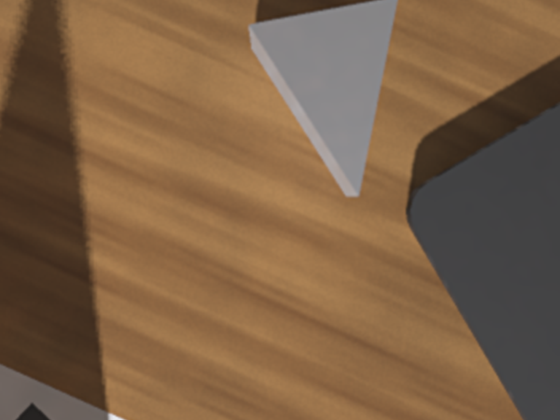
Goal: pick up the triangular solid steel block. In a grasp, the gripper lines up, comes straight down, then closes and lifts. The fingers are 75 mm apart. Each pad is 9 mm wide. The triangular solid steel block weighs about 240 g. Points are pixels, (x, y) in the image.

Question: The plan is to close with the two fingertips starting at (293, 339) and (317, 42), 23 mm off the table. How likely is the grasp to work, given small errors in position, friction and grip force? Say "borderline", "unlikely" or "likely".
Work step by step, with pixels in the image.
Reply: Way in: a finger hits the triangular solid steel block at (322, 11).
Answer: unlikely
